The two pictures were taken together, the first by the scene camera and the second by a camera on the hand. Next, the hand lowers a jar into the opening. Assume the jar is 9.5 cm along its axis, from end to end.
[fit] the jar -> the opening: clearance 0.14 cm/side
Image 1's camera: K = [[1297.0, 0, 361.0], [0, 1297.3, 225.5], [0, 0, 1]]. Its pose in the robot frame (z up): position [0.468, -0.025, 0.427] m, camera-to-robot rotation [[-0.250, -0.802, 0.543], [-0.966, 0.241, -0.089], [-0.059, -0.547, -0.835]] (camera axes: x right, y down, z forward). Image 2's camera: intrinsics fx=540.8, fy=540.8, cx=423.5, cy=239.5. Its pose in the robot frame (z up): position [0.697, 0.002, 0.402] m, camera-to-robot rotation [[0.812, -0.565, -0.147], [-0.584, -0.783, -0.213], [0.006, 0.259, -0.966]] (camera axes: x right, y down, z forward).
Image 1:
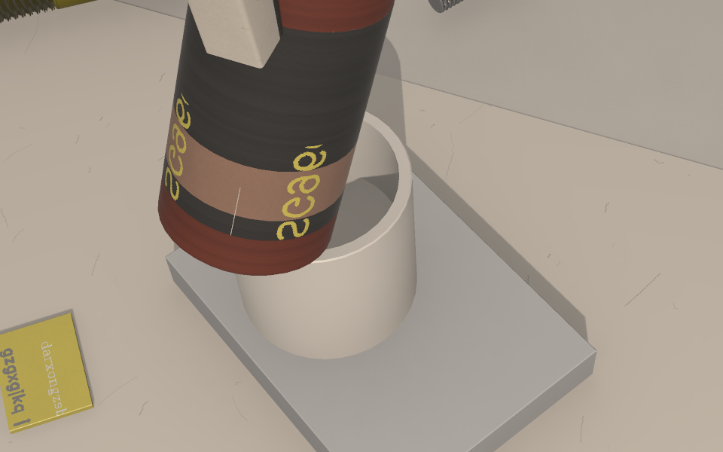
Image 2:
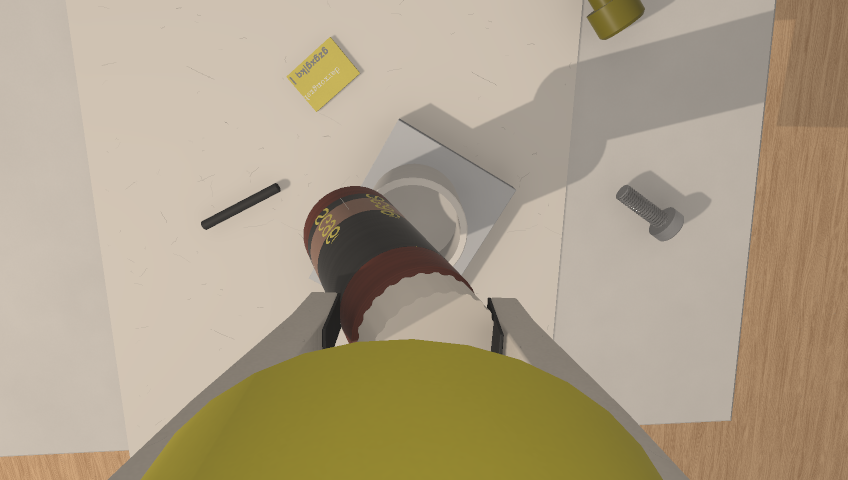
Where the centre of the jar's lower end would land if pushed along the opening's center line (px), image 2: (354, 222)
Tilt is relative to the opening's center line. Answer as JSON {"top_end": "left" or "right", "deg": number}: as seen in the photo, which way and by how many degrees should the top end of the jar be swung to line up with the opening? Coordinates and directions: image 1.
{"top_end": "left", "deg": 19}
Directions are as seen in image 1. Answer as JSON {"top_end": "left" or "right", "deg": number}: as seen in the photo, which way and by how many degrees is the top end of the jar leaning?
{"top_end": "right", "deg": 19}
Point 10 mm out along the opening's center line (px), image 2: (412, 237)
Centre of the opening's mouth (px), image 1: (312, 177)
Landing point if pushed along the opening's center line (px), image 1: (253, 256)
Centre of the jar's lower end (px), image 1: (244, 221)
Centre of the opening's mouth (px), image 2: (412, 232)
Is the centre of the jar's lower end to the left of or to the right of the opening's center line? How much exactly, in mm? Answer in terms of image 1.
18.2 mm left
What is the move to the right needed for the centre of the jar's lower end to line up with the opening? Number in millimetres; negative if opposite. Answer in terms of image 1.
18.2
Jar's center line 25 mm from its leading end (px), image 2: (366, 253)
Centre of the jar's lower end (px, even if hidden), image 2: (350, 230)
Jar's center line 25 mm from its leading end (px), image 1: (262, 136)
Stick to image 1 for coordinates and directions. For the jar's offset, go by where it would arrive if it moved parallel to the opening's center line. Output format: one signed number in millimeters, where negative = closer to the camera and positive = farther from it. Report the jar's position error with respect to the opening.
-19.8
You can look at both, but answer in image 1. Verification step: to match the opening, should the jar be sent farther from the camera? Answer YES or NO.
YES
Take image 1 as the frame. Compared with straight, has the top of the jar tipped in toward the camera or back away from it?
It has tipped 14 degrees back away from the camera.
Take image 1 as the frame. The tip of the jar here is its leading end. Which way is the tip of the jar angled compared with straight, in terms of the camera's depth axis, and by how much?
Toward the camera, 14°
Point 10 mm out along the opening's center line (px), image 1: (309, 154)
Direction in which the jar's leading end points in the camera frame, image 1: [-0.21, 0.75, 0.63]
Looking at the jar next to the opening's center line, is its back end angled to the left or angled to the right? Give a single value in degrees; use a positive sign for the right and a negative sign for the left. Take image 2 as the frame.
21
